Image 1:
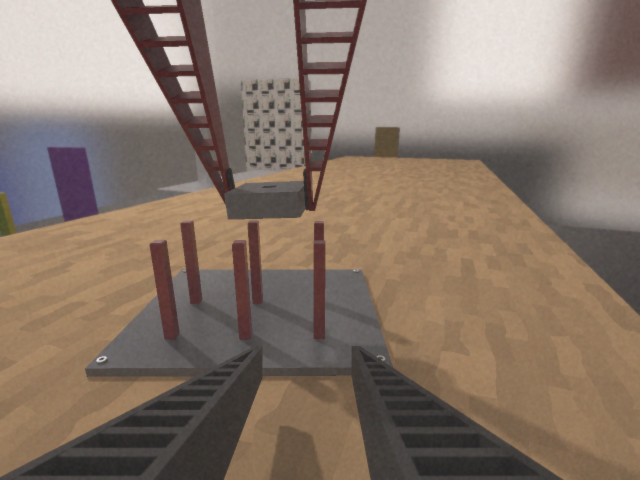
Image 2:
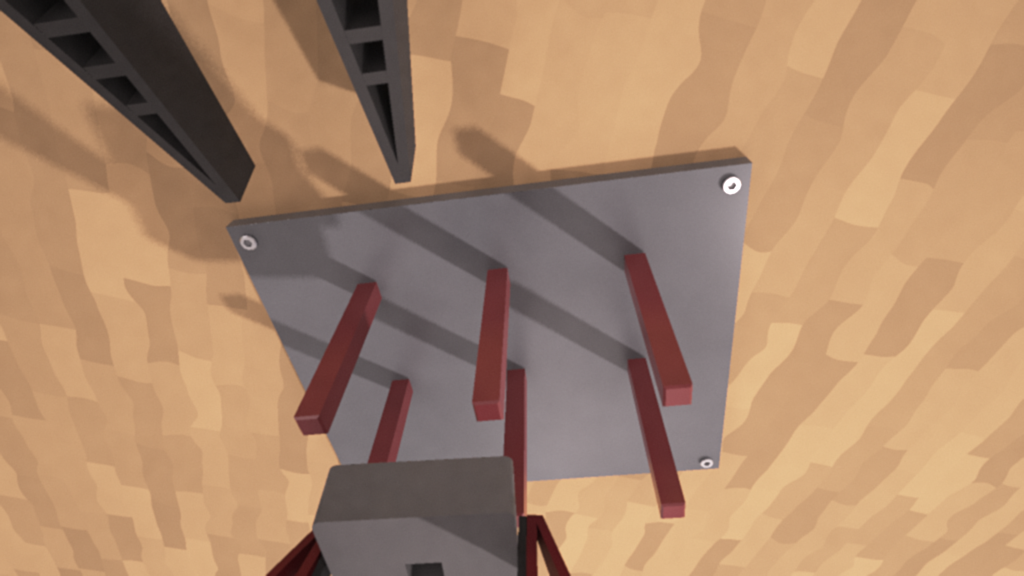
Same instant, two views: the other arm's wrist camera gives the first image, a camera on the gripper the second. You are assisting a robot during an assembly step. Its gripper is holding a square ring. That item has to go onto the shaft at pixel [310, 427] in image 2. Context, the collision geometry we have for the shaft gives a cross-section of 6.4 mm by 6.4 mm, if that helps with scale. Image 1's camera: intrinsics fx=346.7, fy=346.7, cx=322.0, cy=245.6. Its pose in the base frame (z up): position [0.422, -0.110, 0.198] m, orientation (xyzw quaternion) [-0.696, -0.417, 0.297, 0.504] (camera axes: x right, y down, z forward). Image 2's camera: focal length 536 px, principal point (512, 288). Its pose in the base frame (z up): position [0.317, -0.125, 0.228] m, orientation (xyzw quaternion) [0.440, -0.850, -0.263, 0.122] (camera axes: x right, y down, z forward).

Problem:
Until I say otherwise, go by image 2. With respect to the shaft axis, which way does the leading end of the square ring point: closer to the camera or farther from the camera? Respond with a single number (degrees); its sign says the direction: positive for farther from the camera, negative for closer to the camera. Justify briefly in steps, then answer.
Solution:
Leading end at (431, 515)
10 mm back along its center line: (427, 557)
If it were straight, that would be at (424, 557)
The difference has a component of 0.7 px closer to the camera
At about 2.63 px/mm, that's 0.7 / 2.63 = 0.3 mm
Its rear end leans asin(0.3 / 10) = 2° that way, so its leading end points farther from the camera
Final answer: 2
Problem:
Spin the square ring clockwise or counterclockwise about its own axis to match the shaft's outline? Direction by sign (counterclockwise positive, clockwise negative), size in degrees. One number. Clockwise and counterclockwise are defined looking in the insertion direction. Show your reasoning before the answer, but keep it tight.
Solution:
Across its leading end, its midline runs from (347, 519) to (516, 510)
Matched to the shaft, that would run from (349, 524) to (515, 505)
So it's rolled about 6° clockwise
Final answer: 6
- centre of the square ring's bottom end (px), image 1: (271, 210)
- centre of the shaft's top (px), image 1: (319, 241)
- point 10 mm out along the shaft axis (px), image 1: (319, 223)
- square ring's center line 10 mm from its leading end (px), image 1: (269, 193)
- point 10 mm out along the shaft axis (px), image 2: (295, 462)
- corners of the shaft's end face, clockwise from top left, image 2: (295, 420), (317, 418), (324, 433), (303, 435)
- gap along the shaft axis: 12.7 mm
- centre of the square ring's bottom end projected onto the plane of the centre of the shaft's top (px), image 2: (439, 469)
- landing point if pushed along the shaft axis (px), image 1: (272, 232)
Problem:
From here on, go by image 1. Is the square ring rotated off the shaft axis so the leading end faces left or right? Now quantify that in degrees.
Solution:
3° right
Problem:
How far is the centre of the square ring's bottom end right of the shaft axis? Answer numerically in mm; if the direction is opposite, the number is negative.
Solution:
-25.9
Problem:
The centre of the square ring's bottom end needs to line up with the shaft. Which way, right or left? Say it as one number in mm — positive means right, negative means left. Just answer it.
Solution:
25.9
